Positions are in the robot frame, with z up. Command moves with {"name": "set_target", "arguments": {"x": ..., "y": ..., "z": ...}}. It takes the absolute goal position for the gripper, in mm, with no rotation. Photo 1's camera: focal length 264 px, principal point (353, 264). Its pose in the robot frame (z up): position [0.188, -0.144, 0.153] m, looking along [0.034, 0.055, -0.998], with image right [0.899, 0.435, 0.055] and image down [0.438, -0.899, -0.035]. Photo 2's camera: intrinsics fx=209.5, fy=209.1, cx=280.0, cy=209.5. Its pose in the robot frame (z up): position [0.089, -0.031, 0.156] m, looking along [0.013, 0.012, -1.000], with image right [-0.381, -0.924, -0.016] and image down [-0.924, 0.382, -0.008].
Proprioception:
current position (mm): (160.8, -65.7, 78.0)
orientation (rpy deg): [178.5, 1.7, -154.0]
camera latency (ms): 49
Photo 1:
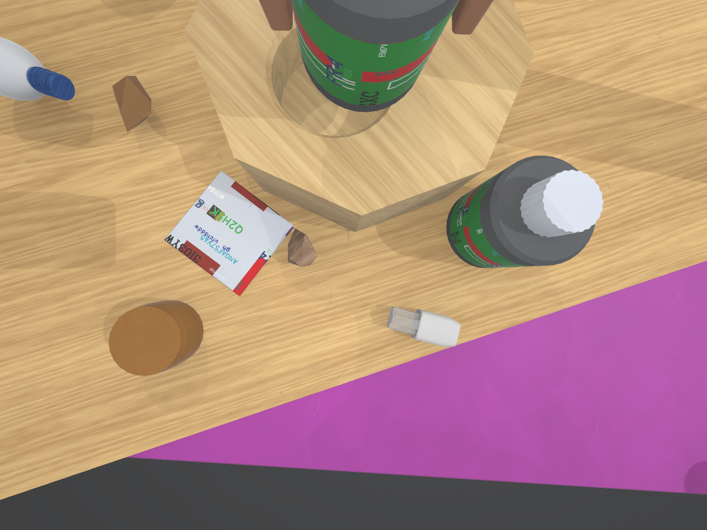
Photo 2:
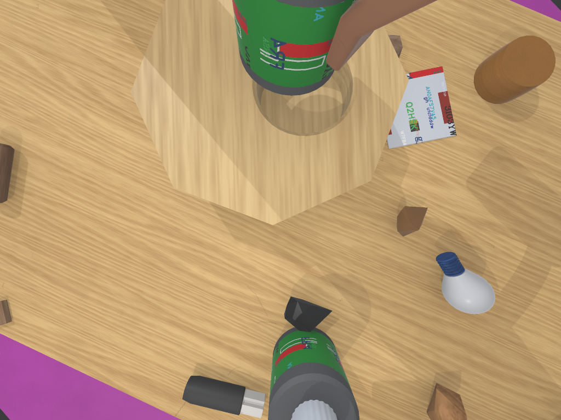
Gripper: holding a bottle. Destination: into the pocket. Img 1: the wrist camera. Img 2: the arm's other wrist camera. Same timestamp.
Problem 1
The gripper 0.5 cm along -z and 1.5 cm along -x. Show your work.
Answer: Now at (160.8, -65.7, 78.0)
Move by (-15.0, 0.0, -5.0)
x: 160.8 - 15.0 = 145.8
y: -65.7 + 0.0 = -65.7
z: 78.0 - 5.0 = 73.0
Answer: {"name": "set_target", "arguments": {"x": 145.8, "y": -65.7, "z": 73.0}}
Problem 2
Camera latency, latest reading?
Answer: 49 ms
